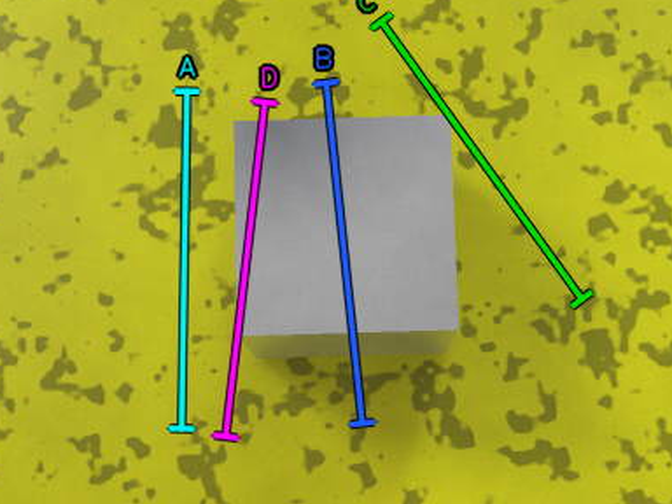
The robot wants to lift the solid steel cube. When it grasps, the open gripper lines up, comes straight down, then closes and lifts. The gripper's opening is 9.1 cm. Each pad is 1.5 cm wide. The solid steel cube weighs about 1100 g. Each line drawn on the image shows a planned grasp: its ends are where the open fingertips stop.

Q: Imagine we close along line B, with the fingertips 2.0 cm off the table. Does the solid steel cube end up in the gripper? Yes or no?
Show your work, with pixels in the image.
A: Open fingertips: (326, 82) and (362, 423)
Way in: clear.
The fingers overlap it by 3.3 cm from their tips.
Width at the pads: 5.2 cm
Once gripped, the pads press on it about 5° from head-on.
Weight: about 1100 g
Center of mass: (347, 244), 0.1 cm horizontally from the middle of where it's gripped
The pads can hold that.
Answer: Yes
